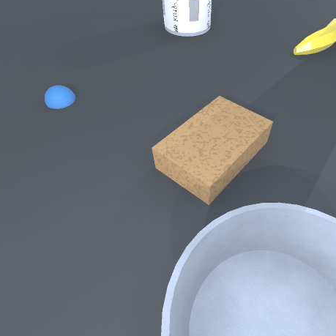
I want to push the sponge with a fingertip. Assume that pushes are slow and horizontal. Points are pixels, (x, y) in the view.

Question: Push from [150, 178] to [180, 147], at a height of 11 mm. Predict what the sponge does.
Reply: It slides, and turns clockwise by about 20° (seen from above).
